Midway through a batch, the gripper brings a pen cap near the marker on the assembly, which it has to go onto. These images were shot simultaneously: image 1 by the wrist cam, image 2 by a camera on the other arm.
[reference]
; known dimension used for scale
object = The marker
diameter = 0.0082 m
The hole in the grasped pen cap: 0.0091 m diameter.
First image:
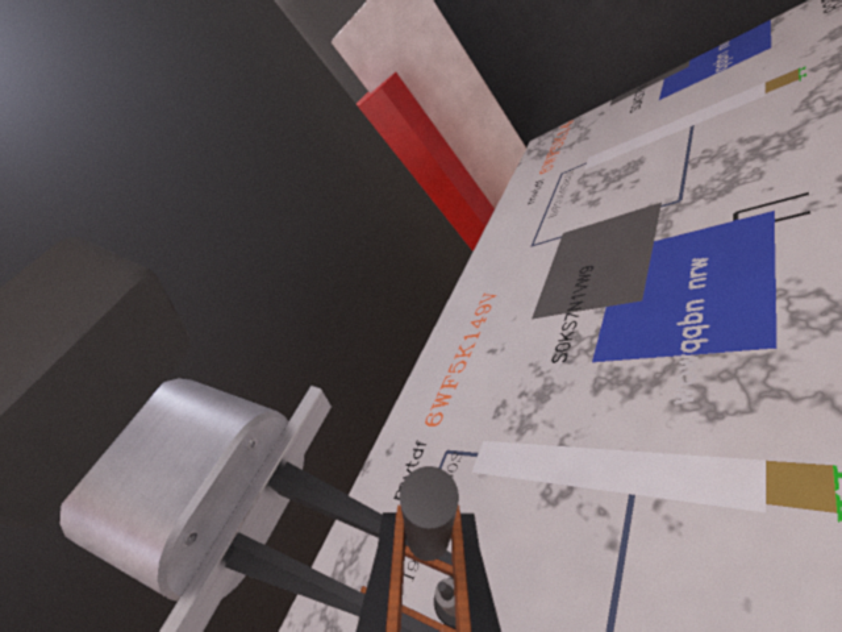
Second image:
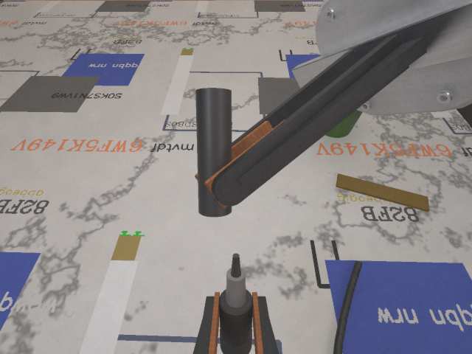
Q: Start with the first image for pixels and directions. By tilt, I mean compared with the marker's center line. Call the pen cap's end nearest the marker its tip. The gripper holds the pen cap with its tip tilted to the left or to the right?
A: The tip is tilted to the left.
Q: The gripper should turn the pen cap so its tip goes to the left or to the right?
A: So the tip goes to the right.
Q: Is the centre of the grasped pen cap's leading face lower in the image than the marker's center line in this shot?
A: No
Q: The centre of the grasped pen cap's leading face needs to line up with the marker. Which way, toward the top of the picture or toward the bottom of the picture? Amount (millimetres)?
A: Down, 7.2 mm
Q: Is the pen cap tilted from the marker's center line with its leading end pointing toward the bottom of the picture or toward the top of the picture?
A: Up
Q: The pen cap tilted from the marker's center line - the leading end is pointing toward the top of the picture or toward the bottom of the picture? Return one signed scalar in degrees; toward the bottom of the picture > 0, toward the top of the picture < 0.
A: -5
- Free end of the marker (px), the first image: (441, 586)
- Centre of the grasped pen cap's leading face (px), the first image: (428, 536)
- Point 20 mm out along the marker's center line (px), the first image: (425, 569)
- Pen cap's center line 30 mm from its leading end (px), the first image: (428, 507)
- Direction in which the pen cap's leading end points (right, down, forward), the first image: [0.01, 0.59, 0.81]
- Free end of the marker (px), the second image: (236, 255)
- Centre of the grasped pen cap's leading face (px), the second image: (215, 212)
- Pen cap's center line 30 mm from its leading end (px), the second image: (214, 119)
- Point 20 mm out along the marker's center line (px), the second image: (236, 209)
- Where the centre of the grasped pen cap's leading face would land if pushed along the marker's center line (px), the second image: (217, 259)
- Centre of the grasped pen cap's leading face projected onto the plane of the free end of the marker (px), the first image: (443, 557)
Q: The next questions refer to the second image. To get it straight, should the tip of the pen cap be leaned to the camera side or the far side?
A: Lean it 13° to the far side.
